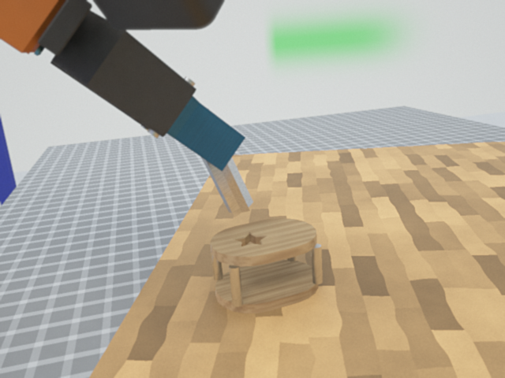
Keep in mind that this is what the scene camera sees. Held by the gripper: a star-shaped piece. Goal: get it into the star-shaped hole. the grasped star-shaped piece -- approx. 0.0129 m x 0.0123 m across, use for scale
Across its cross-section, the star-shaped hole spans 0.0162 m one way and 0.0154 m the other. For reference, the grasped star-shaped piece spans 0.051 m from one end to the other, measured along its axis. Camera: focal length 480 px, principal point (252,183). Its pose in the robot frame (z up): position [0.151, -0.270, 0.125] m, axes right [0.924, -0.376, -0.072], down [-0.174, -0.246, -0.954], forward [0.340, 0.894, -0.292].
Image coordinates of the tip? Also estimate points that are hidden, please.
(241,209)

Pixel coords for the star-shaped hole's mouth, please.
(250,239)

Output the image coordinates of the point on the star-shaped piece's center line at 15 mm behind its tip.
(228,183)

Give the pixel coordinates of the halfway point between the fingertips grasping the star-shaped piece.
(223,148)

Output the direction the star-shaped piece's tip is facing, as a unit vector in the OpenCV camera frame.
[0.39, 0.84, 0.39]

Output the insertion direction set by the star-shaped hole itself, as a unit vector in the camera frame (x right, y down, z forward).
[0.07, 0.95, 0.29]

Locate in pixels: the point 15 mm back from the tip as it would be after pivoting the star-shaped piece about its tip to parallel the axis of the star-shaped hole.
(239,179)

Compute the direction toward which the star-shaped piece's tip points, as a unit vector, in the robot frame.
[0.35, -0.01, -0.94]

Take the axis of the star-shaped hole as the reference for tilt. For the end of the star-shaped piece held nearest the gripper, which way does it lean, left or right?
left

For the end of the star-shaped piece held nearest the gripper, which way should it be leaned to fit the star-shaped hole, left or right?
right

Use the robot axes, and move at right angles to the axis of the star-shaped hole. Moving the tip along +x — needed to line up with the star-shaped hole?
yes

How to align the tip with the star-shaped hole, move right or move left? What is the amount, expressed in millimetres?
3 mm right

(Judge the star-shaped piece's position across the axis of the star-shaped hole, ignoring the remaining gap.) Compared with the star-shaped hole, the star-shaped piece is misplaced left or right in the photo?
Left

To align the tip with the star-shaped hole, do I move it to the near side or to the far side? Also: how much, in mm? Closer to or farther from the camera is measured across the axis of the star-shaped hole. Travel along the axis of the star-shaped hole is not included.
1 mm to the far side

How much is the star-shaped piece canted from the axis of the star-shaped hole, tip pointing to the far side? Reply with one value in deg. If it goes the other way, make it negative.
7

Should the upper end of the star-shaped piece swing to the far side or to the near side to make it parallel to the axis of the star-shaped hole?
far side

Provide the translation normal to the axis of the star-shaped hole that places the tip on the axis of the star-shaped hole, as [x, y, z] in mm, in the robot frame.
[3.5, 0.2, 0.0]
